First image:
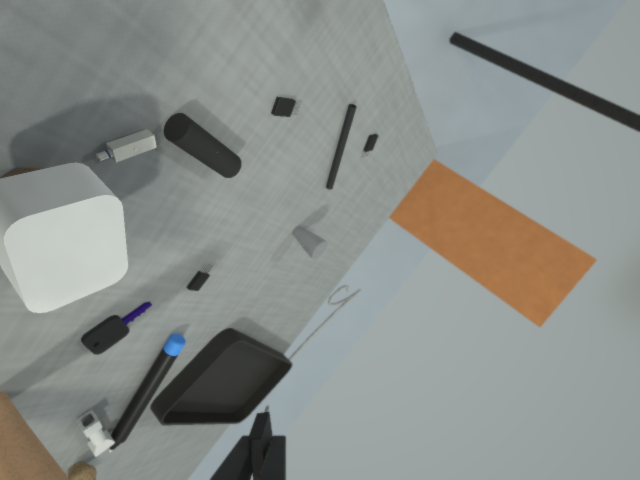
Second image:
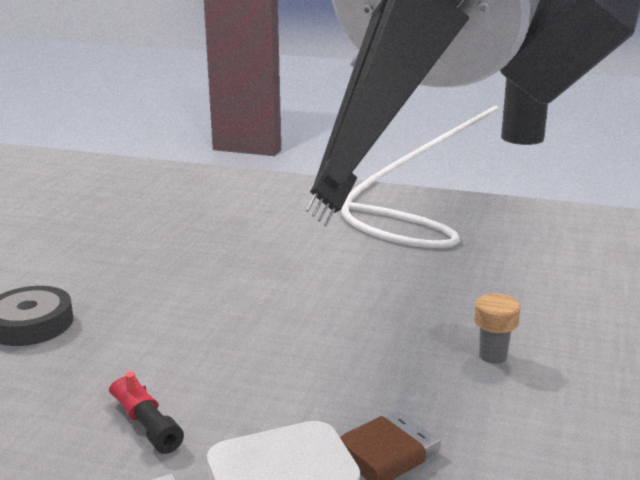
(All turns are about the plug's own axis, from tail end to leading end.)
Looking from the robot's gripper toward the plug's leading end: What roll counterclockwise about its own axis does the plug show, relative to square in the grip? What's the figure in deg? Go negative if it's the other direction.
8

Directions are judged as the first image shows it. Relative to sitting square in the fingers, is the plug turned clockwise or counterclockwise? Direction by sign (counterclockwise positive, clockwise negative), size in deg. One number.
8

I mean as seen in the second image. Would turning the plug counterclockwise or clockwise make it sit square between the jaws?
counterclockwise

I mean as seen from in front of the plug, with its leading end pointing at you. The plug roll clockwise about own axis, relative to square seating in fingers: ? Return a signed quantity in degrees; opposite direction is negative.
8
